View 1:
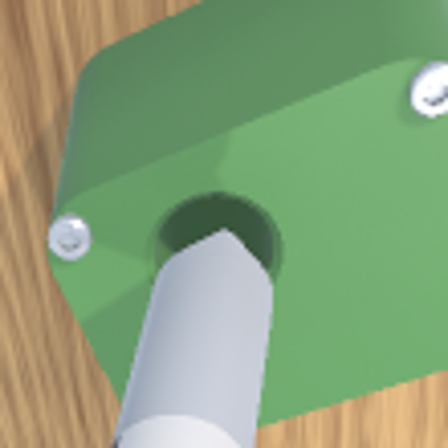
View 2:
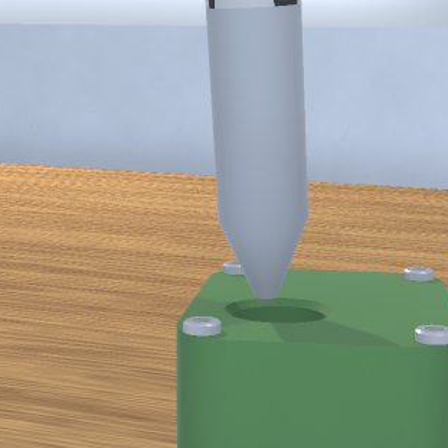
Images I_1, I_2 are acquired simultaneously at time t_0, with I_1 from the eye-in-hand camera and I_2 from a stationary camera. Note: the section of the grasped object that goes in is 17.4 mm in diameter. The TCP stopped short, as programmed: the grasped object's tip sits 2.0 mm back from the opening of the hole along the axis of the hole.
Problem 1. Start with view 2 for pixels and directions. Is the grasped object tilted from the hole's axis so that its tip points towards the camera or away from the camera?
away
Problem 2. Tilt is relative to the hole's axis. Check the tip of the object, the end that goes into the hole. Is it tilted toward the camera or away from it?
Away from it
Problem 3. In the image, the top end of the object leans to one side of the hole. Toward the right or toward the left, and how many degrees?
Toward the left, 3°
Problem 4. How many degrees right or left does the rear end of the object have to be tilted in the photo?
3° right.
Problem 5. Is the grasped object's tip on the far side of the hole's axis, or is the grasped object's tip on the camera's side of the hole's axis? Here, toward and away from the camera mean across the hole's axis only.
far side
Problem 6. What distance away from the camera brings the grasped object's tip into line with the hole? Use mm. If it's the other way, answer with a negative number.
-2.8
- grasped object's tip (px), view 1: [223, 244]
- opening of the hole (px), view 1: [213, 258]
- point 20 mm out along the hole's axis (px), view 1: [212, 331]
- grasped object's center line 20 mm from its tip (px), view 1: [209, 315]
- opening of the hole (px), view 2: [279, 309]
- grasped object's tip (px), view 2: [266, 296]
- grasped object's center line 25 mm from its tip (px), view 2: [261, 170]
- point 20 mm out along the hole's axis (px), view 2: [281, 207]
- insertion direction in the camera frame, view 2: [-0.02, 0.97, 0.23]
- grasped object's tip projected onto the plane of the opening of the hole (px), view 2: [266, 306]
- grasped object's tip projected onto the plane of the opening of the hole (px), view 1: [223, 237]
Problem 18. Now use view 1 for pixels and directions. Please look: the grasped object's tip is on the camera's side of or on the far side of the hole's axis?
camera's side
